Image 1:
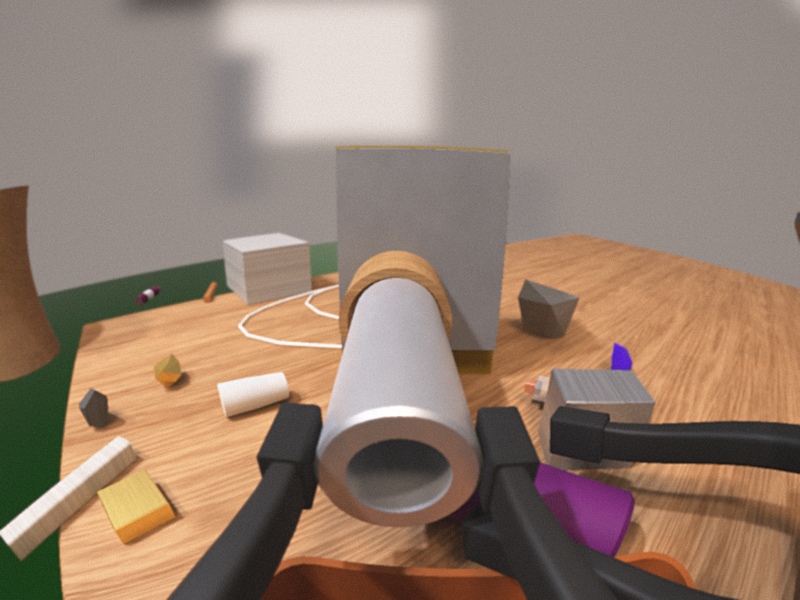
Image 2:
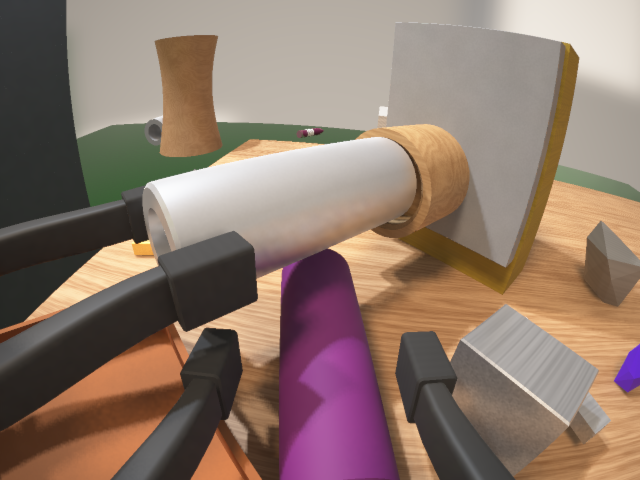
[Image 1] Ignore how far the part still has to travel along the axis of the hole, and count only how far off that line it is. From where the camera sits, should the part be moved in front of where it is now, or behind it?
behind
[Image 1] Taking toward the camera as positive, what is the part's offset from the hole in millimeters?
3.4 mm
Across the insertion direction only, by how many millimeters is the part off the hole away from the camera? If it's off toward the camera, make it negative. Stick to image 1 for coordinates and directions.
-3.4 mm
